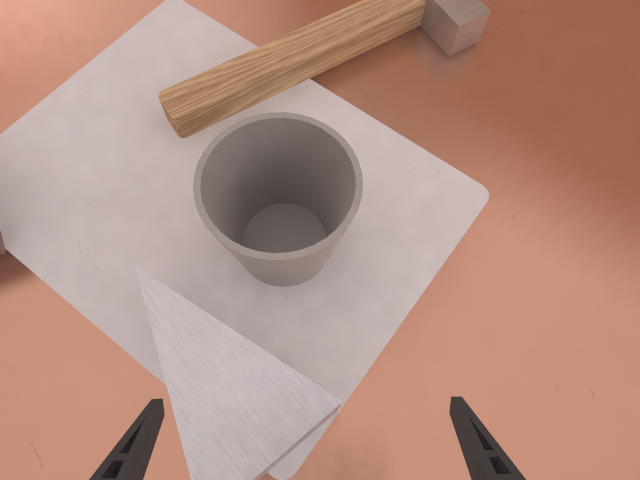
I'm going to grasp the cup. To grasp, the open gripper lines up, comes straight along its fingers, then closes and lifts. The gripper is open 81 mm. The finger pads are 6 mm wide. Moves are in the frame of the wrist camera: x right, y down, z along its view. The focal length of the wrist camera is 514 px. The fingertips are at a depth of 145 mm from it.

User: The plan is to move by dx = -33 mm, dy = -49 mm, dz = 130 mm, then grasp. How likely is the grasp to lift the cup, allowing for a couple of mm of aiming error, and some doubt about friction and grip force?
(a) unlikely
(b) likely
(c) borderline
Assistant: a
